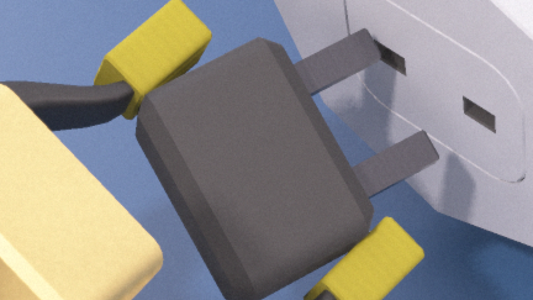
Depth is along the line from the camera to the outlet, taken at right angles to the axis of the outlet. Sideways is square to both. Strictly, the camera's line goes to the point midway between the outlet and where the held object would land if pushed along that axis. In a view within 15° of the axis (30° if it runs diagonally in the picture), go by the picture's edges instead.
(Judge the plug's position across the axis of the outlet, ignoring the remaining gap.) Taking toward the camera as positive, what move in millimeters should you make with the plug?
1.8 mm

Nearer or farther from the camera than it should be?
farther

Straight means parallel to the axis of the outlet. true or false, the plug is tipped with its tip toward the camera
true

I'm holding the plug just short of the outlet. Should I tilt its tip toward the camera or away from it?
Away from the camera.

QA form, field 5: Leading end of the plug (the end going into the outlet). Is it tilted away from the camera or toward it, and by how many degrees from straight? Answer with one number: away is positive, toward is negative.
-11°

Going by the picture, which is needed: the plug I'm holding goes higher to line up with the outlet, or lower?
lower

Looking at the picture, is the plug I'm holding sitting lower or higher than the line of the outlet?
higher

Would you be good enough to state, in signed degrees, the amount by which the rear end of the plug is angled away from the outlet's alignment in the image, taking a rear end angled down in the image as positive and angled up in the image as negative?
-15°
